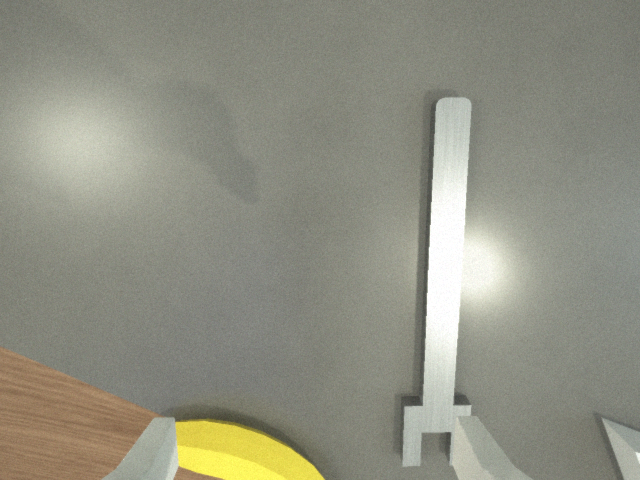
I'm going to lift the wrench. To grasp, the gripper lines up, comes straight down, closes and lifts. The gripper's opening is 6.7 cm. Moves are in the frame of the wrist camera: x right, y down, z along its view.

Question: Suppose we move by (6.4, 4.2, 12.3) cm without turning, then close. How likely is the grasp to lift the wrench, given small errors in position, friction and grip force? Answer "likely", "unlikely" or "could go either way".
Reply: unlikely

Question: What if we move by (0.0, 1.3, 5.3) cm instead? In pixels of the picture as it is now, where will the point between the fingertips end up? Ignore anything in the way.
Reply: (317, 413)

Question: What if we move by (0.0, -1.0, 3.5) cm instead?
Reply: (317, 362)
